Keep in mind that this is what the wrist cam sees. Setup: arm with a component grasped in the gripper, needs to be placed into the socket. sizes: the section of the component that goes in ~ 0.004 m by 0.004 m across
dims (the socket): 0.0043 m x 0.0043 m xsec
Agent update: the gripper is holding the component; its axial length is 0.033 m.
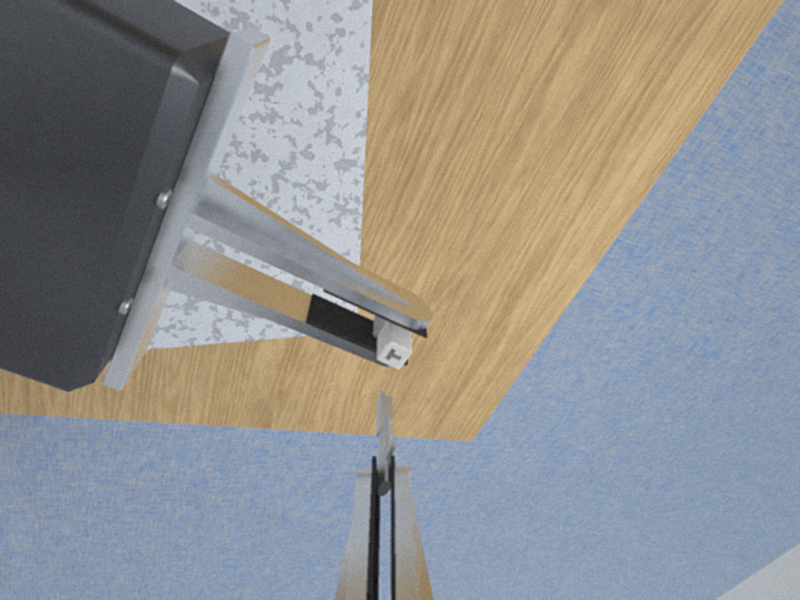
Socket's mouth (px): (394, 356)
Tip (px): (385, 397)
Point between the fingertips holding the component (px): (385, 476)
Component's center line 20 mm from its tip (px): (384, 447)
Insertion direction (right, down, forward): [-0.02, -0.51, 0.86]
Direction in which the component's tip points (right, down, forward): [-0.01, -0.52, 0.85]
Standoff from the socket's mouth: 3.7 mm
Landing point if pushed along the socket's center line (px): (385, 388)
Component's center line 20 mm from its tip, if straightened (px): (384, 447)
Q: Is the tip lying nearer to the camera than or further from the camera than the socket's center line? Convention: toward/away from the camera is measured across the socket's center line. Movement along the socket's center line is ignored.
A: Further
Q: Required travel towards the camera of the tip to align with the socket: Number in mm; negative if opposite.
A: 12.5
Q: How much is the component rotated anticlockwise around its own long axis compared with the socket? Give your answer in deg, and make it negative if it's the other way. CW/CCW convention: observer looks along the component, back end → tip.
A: 12.1
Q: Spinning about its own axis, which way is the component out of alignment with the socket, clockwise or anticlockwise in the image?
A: It's out anticlockwise.
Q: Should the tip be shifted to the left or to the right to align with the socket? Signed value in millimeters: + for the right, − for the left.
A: 2.6
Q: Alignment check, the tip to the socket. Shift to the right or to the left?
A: Right
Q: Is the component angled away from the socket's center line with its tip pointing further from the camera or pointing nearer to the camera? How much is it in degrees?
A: Nearer, 0.8°
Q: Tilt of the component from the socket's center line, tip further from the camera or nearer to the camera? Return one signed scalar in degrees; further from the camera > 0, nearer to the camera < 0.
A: -0.8
